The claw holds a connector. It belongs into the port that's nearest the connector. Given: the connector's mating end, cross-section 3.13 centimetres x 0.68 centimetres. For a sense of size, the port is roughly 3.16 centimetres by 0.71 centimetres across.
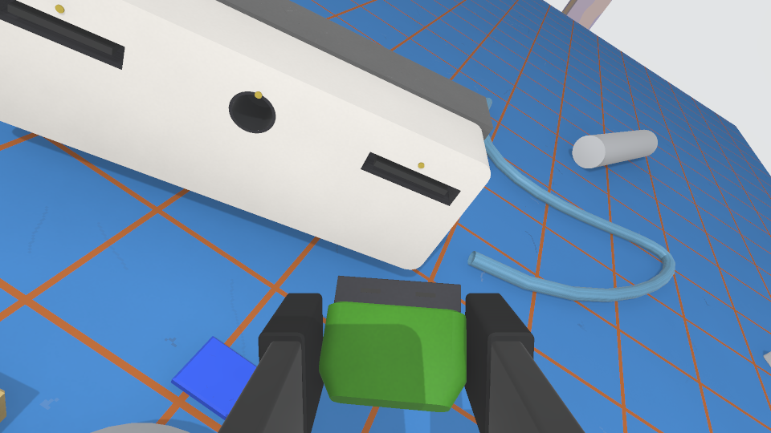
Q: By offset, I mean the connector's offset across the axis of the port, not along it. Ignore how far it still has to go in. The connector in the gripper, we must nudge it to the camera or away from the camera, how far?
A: To the camera, 6.0 mm.

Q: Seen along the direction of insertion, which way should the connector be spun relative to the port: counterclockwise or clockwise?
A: It should be spun clockwise.

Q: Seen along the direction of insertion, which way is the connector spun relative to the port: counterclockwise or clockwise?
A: It's spun counterclockwise.

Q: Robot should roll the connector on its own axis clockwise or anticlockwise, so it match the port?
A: clockwise

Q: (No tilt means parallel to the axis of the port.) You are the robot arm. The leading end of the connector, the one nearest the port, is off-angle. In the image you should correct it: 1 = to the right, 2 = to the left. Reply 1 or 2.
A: 2

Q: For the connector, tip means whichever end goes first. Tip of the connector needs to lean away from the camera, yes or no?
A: Yes

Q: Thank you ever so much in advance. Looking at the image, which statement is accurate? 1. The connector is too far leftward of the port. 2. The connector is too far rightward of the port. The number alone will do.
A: 1

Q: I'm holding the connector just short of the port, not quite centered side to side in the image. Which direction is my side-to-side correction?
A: Rightward.

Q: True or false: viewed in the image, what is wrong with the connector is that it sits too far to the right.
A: False
